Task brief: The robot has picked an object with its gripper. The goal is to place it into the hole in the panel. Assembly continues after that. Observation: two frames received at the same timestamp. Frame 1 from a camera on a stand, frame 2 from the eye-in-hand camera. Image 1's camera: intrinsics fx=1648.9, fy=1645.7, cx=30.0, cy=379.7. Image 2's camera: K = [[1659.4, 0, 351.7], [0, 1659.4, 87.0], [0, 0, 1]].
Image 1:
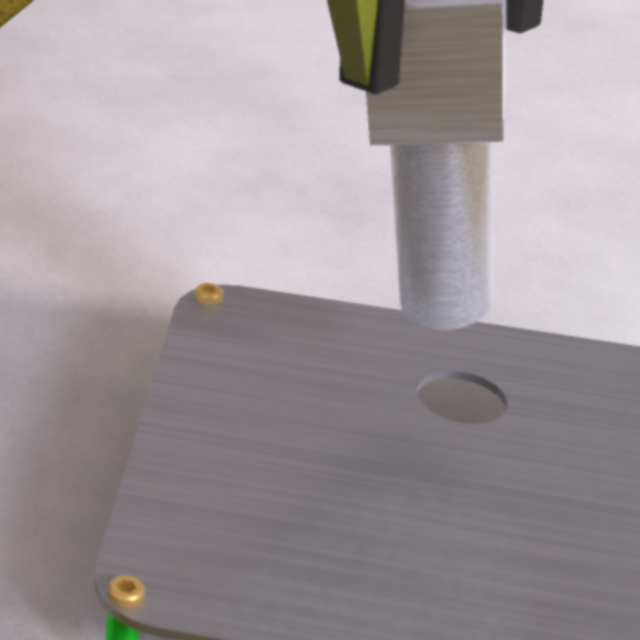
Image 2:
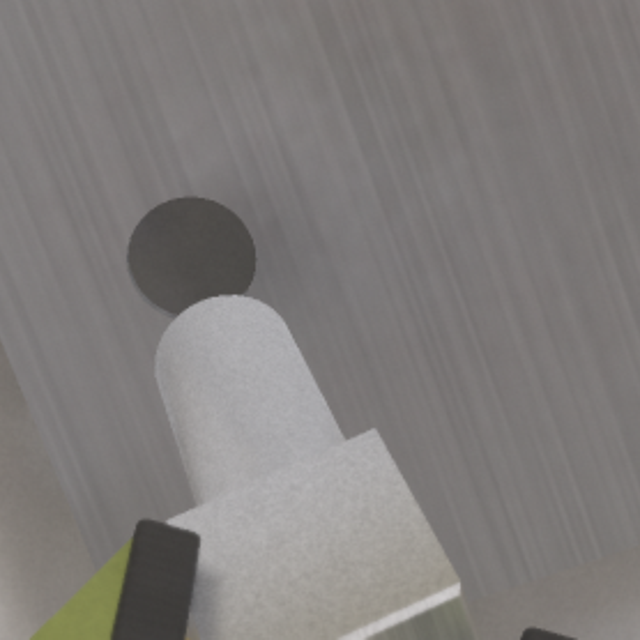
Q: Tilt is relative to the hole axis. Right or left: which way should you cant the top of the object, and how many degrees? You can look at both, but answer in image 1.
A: Right, 10 degrees
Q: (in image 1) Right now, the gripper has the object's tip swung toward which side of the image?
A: Right
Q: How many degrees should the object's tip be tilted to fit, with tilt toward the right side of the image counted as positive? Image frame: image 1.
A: -10°
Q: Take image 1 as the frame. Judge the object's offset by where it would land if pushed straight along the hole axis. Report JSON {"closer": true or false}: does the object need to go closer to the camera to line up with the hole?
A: {"closer": false}
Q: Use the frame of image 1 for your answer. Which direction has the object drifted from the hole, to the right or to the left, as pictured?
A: It has drifted to the left.
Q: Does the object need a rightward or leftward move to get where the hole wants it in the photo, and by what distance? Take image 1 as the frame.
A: Rightward, 5.7 mm
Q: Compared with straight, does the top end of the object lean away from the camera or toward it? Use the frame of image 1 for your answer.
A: toward
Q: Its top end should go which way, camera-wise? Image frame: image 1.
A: Away from the camera.
